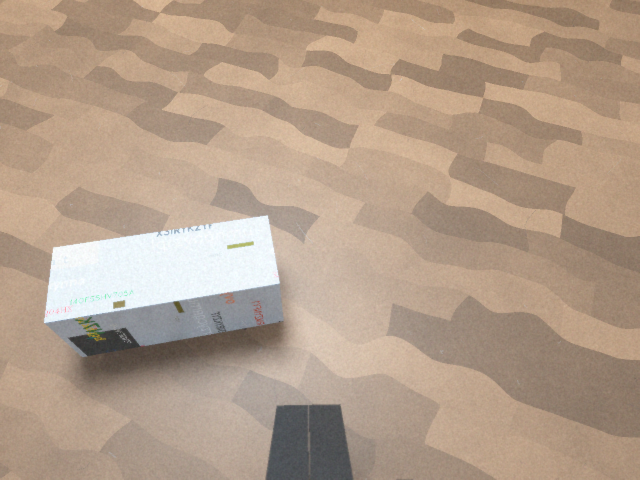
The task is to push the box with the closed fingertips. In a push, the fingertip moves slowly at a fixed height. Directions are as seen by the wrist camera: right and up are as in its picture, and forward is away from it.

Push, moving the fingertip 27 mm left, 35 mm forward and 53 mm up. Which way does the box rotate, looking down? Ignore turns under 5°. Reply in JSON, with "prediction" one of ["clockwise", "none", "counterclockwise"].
{"prediction": "counterclockwise"}

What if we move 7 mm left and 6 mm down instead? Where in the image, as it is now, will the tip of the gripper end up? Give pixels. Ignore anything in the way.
(287, 461)

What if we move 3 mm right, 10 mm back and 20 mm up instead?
(318, 381)

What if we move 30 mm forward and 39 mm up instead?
(310, 298)

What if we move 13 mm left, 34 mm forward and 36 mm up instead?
(277, 304)
